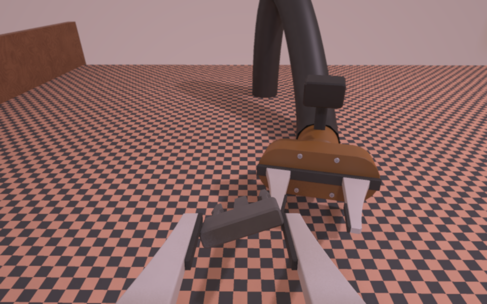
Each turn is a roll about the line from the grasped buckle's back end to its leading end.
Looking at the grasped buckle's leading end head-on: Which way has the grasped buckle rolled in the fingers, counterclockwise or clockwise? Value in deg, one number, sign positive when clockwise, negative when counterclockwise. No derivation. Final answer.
18

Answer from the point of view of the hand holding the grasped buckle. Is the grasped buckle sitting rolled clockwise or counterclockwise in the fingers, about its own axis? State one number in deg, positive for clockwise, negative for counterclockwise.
-18

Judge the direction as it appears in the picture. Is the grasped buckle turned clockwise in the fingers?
No

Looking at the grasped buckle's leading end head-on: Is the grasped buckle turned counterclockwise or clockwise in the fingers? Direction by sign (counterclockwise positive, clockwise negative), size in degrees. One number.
-18
